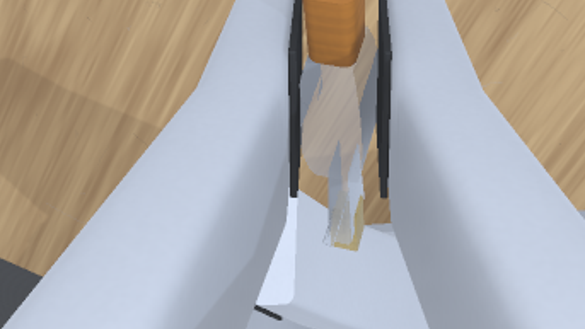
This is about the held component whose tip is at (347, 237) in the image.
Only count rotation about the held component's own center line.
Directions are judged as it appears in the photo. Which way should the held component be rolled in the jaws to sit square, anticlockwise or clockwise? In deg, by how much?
anticlockwise, 14.7°
